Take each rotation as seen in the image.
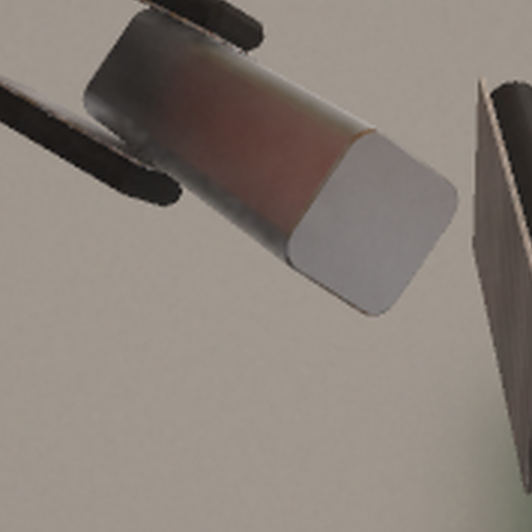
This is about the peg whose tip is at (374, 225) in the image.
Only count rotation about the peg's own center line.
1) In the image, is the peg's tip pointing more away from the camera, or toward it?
Toward

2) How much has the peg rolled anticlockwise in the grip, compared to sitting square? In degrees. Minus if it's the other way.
-6.7

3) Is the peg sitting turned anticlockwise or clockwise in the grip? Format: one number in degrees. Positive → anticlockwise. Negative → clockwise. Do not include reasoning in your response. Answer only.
-6.7
